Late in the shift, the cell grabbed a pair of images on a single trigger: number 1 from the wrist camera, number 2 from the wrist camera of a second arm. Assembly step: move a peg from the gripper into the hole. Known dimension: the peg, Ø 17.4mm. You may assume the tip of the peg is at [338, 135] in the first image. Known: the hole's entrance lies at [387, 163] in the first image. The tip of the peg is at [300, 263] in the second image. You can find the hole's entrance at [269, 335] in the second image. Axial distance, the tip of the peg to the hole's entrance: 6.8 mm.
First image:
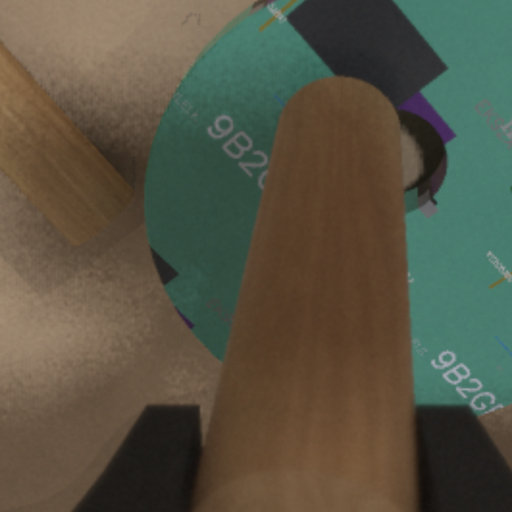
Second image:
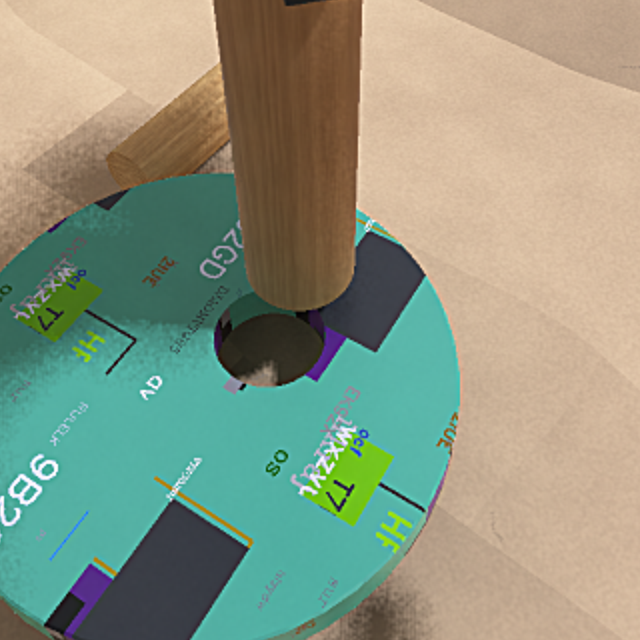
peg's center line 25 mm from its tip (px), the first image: [331, 221]
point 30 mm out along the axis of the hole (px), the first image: [387, 268]
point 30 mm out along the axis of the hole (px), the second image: [257, 217]
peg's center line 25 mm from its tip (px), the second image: [295, 160]
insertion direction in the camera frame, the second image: [0.01, 0.70, 0.72]
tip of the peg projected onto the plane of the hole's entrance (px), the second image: [301, 288]
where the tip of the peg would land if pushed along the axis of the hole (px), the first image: [341, 116]
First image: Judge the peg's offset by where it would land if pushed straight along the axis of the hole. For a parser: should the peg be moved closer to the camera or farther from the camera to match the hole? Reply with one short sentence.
It should be moved farther from the camera.
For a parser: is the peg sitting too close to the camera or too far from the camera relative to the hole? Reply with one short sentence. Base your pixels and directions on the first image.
It is too close to the camera.
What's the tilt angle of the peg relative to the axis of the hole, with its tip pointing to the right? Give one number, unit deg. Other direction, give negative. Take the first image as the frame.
-1
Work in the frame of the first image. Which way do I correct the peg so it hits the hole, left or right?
right
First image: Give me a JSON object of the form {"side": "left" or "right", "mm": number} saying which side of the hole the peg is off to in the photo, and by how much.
{"side": "left", "mm": 7.3}
